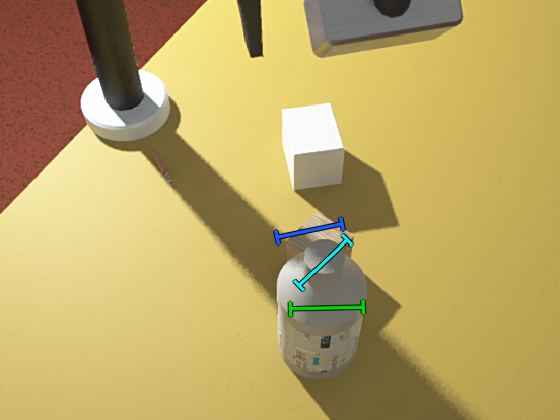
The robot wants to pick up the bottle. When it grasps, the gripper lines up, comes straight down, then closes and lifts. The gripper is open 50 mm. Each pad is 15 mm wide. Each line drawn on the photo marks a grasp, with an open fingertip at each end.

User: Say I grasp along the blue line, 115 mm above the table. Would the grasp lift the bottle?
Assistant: No
